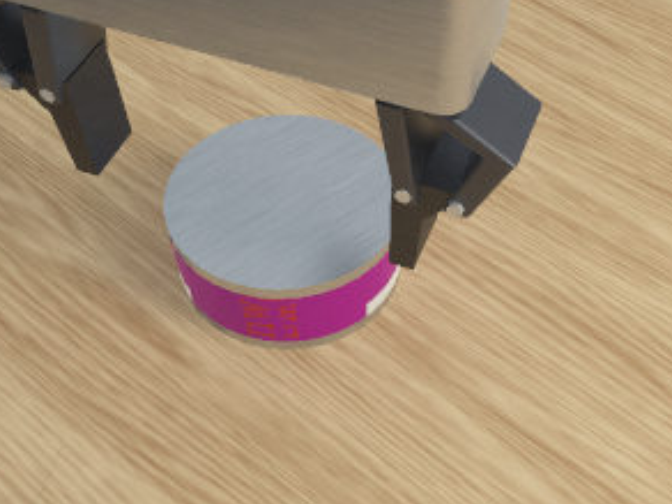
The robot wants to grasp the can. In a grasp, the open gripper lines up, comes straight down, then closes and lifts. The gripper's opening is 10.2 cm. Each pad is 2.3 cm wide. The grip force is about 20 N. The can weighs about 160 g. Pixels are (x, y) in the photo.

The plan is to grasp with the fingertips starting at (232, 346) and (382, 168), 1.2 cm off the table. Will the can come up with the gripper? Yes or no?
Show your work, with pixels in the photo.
Way in: clear.
The fingers overlap it by 2.3 cm from their tips.
Width at the pads: 8.4 cm
Once gripped, the pads press on it head-on.
Weight: about 160 g
Center of mass: (288, 229), 1.0 cm horizontally from the middle of where it's gripped
The pads can hold that.
Answer: Yes
